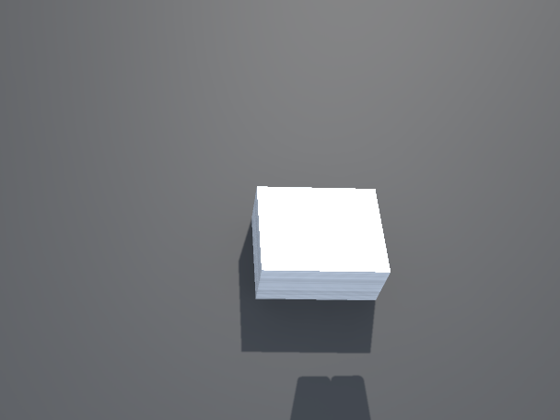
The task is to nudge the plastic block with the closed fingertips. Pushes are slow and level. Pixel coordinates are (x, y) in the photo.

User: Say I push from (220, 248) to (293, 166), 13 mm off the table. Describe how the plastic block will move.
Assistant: It slides, and turns clockwise by about 35° (seen from above).
